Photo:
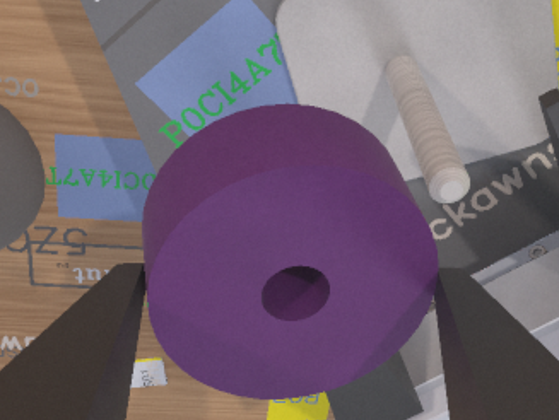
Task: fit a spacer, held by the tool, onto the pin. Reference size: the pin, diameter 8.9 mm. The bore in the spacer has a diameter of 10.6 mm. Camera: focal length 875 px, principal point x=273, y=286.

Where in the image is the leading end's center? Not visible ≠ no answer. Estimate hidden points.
x=275, y=224

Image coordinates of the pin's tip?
x=451, y=190

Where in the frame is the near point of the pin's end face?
x=449, y=181

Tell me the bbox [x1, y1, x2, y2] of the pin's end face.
[440, 181, 463, 200]

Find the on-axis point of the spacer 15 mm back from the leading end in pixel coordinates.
x=291, y=278

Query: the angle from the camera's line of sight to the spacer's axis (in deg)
35 deg

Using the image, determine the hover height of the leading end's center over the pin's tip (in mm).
33.1 mm

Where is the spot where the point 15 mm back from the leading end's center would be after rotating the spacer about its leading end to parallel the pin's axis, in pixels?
x=281, y=279

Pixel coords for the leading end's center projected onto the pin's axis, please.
x=492, y=288

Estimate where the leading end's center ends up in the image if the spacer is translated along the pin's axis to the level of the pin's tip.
x=265, y=130

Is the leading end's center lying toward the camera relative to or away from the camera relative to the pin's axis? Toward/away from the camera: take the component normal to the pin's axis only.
Toward

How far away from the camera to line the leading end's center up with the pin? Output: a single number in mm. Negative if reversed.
26.1

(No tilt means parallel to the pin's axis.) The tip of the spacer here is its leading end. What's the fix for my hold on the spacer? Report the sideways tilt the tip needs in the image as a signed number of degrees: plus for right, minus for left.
6°

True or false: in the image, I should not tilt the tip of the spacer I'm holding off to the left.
True

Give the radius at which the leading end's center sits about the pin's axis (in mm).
42.0 mm
